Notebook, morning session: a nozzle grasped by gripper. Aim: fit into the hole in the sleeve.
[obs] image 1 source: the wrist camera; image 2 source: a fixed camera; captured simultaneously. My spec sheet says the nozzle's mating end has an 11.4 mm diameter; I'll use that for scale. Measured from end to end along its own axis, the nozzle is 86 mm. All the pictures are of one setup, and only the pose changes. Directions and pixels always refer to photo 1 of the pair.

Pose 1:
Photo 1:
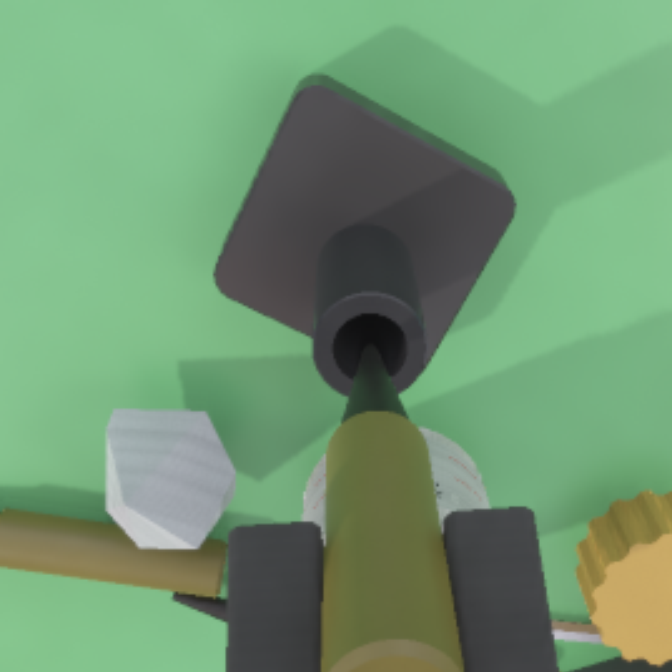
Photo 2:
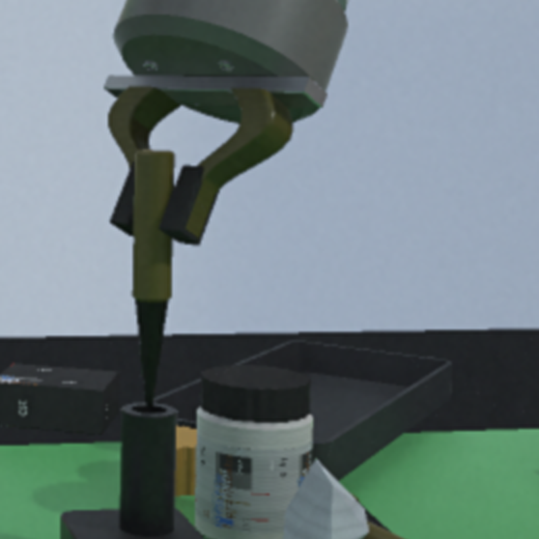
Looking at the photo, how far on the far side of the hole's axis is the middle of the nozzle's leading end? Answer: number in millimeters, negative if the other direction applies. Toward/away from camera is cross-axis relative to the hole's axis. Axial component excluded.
0
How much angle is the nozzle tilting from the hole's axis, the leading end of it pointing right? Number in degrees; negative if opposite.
0.0
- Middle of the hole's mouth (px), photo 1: (370, 349)
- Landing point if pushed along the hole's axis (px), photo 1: (370, 349)
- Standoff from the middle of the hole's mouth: 1 mm

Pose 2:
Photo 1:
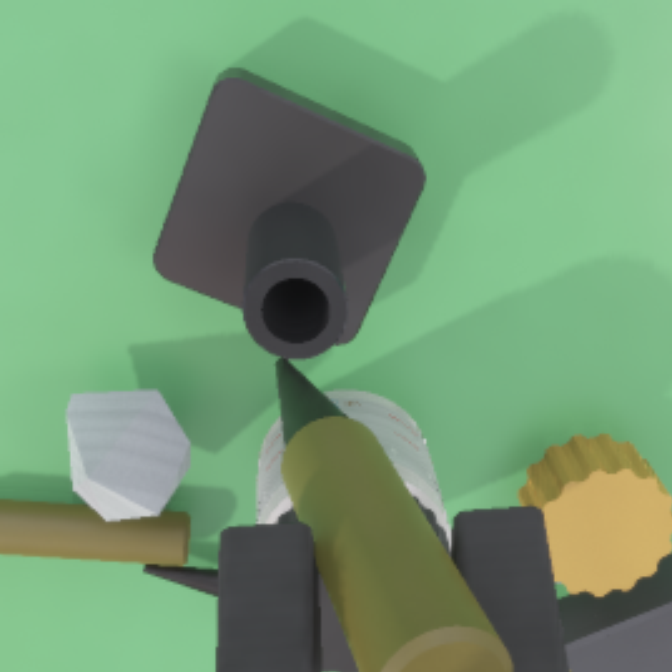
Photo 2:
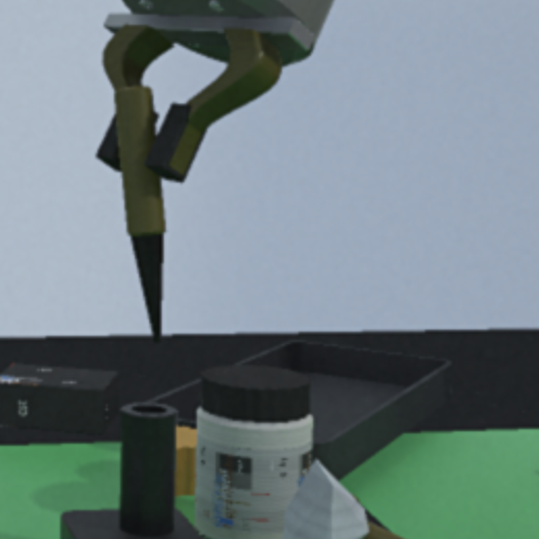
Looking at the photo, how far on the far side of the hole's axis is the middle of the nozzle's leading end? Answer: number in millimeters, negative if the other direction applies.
1
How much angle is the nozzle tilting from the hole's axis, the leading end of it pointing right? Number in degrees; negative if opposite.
-9.5
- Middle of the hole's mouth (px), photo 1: (295, 311)
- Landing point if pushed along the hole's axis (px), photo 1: (281, 316)
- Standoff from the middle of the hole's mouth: 23 mm

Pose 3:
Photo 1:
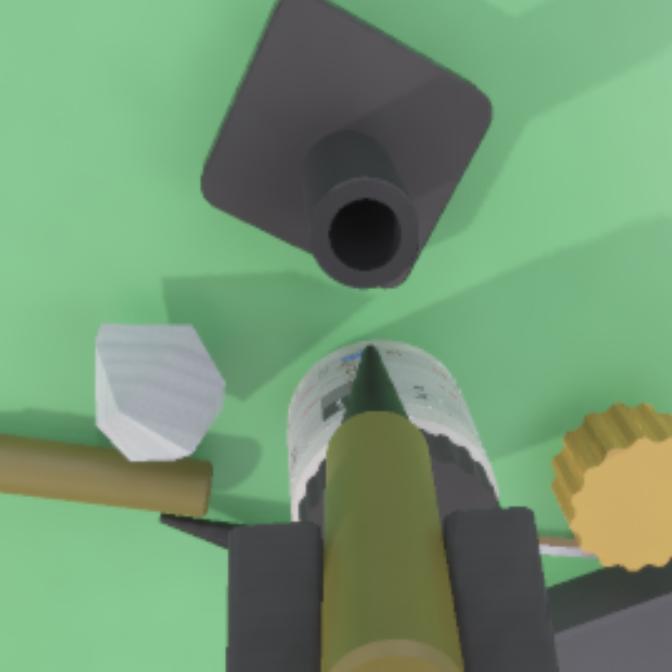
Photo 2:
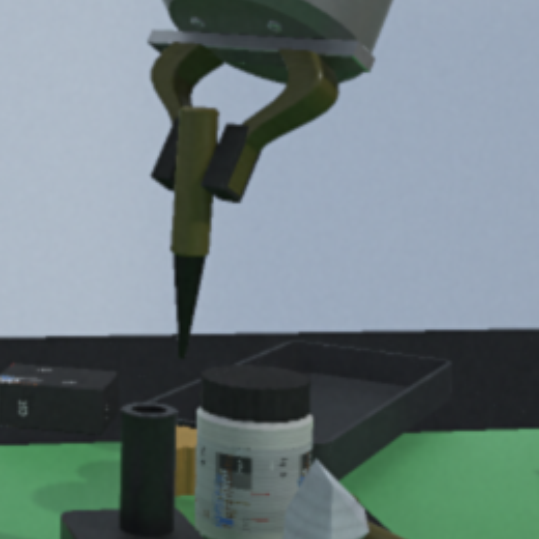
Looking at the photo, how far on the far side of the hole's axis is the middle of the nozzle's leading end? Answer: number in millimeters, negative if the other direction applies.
14
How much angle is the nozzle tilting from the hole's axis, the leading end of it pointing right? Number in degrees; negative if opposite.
3.5
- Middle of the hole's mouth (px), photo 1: (365, 235)
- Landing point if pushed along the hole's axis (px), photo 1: (362, 317)
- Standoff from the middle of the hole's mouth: 16 mm
